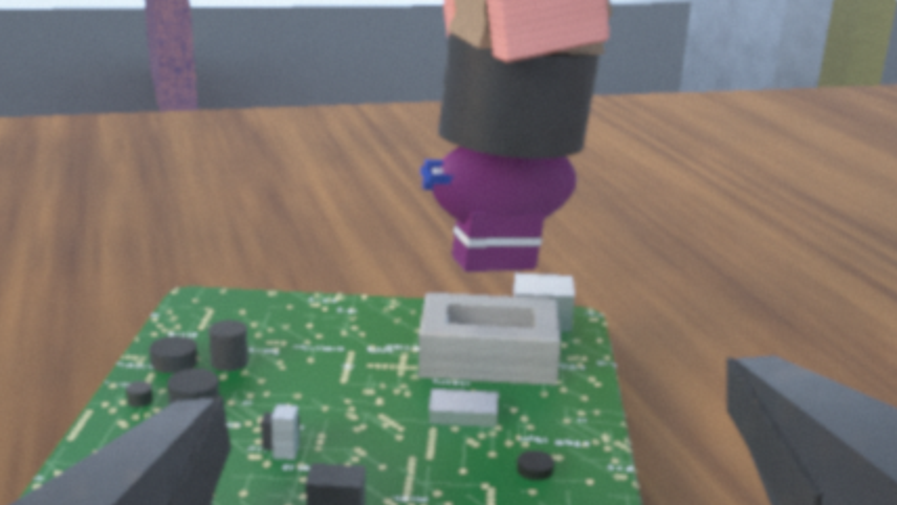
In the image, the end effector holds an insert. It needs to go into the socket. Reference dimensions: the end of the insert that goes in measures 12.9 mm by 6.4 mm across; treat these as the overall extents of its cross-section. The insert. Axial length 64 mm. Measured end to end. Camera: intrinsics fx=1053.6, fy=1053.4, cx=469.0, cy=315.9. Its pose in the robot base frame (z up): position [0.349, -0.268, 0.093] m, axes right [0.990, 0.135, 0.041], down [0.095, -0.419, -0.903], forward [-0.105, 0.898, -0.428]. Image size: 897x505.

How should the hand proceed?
Tilt the insert's top 4.6 degrees left, pivoting on its tip. Twist it 22.8 degrees clockwise, as seen from its top. Shift the insert 2 mm closer to the camera. Then guide it straight in.
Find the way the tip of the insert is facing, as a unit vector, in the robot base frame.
[-0.08, -0.03, -1.00]
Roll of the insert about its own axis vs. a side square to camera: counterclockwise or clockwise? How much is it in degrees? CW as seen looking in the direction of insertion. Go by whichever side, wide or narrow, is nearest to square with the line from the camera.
25.1 degrees counterclockwise
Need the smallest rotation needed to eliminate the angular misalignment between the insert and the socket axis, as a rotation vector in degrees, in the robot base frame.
[2, -4, 0]
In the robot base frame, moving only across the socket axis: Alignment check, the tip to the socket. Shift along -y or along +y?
-y
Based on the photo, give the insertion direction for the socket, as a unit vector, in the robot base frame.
[0.00, 0.00, -1.00]
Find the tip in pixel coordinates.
(493, 264)
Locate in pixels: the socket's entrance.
(490, 314)
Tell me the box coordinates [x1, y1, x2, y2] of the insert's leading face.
[453, 256, 534, 272]
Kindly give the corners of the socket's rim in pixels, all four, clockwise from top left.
(448, 302), (533, 306), (534, 327), (445, 323)
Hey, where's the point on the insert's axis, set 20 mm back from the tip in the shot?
(510, 148)
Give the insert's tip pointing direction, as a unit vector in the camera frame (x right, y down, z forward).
[-0.12, 0.90, 0.41]
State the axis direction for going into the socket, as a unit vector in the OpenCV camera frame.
[-0.04, 0.90, 0.43]
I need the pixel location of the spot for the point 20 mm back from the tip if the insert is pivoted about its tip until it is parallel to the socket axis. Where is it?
(500, 148)
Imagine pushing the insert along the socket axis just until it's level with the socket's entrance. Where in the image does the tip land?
(491, 310)
